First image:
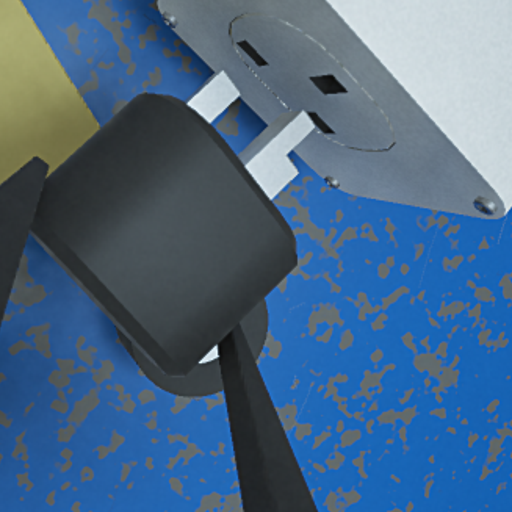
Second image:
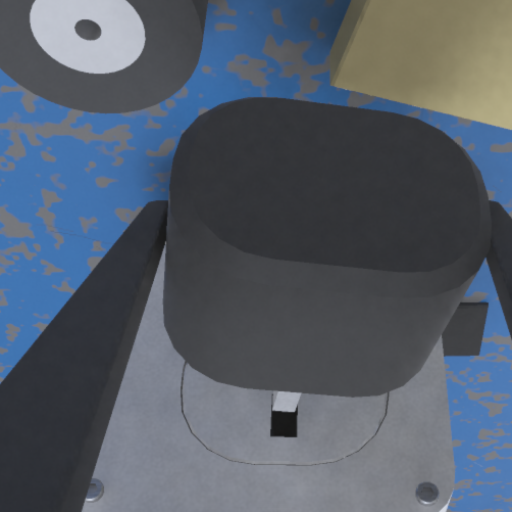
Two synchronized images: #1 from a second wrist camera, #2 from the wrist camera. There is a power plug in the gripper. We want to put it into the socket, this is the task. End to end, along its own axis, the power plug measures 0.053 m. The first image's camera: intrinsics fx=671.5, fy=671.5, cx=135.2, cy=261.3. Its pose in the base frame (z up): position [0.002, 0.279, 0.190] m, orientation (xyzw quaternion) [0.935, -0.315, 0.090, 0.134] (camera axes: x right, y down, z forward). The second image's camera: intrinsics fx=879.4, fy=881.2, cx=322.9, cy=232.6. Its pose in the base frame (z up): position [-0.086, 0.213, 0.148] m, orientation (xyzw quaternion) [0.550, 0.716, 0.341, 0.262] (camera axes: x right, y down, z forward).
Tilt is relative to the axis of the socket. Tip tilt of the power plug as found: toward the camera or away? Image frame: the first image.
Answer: As found, the tip is tilted 6° away from the camera.
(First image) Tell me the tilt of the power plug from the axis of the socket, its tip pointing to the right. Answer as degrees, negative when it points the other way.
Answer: 7
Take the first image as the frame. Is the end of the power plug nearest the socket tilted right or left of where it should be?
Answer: right
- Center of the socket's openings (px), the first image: [308, 86]
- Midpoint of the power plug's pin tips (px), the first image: [280, 120]
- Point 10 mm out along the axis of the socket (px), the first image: [277, 124]
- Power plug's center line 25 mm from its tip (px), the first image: [193, 202]
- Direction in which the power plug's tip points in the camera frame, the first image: [0.72, -0.69, 0.11]
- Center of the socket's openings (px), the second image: [285, 380]
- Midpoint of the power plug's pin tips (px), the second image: [285, 355]
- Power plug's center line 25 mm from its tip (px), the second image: [306, 284]
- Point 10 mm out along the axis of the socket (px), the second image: [284, 353]
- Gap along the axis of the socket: 8.8 mm
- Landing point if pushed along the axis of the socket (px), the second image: [285, 378]
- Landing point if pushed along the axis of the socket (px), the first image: [307, 86]
